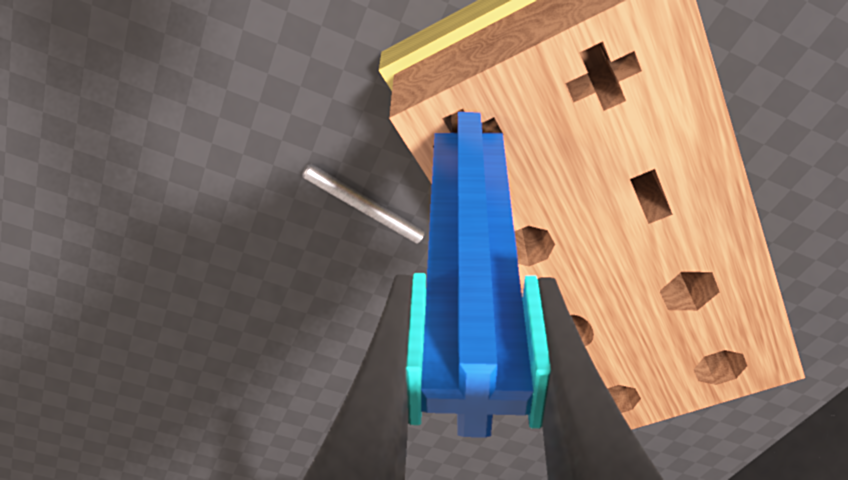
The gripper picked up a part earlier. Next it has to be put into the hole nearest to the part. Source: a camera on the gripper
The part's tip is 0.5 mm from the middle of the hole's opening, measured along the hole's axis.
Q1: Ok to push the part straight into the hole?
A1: Not yet. Turn the part 28° counterclockwise, as seen from its rear end. Then guide it straight in.
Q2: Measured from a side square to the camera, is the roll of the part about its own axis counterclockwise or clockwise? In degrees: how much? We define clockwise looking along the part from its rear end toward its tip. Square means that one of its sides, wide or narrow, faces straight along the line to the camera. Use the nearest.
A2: Clockwise, 3°
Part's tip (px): [468, 141]
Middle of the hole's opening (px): [467, 140]
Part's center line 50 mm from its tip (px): [471, 251]
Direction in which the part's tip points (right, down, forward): [0.04, -0.61, 0.80]
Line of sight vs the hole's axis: 30°
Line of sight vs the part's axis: 29°
